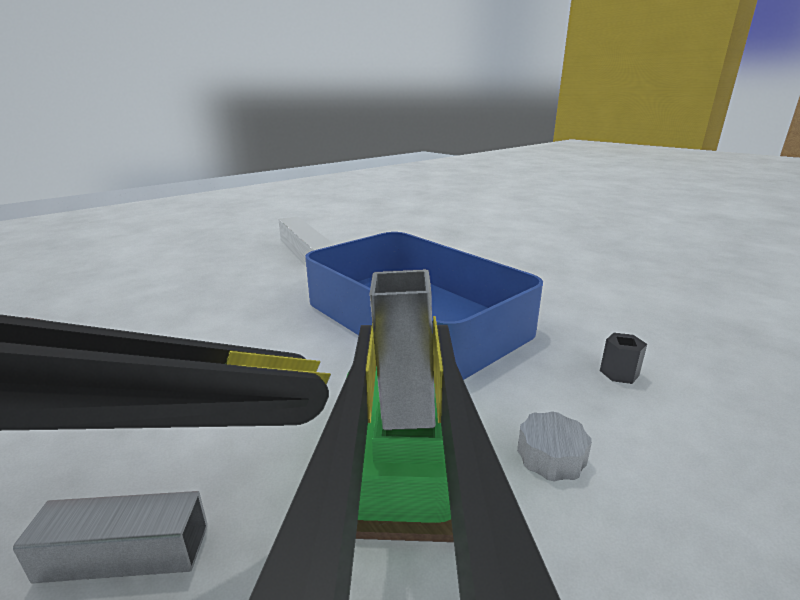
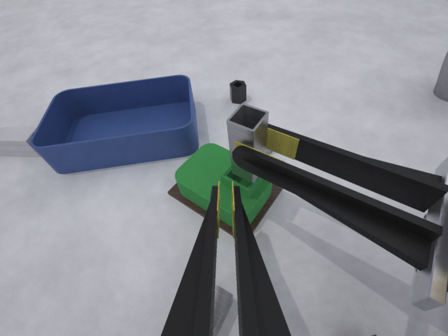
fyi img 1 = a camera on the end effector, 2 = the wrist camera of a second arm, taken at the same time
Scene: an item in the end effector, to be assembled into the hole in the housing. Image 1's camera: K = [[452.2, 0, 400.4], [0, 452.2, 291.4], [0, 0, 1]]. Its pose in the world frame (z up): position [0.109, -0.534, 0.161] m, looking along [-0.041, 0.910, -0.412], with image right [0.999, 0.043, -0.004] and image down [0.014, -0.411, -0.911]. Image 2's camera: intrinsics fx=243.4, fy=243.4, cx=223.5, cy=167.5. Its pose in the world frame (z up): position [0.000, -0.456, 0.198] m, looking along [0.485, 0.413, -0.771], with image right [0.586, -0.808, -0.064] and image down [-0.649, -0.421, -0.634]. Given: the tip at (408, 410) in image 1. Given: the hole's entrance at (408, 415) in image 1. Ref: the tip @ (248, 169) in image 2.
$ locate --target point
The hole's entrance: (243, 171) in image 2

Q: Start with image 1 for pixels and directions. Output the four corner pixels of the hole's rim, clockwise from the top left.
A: (385, 399), (434, 400), (435, 434), (381, 432)

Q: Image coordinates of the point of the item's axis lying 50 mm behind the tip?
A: (401, 295)

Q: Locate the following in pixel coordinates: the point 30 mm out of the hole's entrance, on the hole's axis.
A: (409, 352)

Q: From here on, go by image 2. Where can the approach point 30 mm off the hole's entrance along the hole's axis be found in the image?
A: (243, 145)

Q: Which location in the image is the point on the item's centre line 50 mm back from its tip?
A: (247, 122)

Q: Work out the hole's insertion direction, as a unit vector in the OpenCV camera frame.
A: [0.06, 0.63, 0.77]

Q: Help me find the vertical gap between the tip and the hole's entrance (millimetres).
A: 6.2 mm

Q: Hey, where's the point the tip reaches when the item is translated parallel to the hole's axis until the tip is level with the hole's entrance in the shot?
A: (248, 173)

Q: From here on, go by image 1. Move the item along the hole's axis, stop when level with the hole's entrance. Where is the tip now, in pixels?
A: (408, 423)

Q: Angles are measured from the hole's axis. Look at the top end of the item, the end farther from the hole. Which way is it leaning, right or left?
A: Left

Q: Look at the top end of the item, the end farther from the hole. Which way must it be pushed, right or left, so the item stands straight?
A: Right

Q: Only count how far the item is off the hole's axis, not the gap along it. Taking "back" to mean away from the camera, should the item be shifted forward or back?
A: back

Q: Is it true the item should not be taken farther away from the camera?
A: No

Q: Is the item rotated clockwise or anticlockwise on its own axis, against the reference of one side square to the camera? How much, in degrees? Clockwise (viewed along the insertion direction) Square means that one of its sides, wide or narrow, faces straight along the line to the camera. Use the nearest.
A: clockwise, 1.8 deg

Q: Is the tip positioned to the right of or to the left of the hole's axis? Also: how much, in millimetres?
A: left, 0.2 mm

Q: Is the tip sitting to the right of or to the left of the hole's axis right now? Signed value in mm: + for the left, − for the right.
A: 0.2

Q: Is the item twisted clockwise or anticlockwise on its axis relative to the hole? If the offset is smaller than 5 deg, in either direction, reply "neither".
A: neither

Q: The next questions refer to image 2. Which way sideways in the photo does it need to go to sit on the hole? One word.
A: left
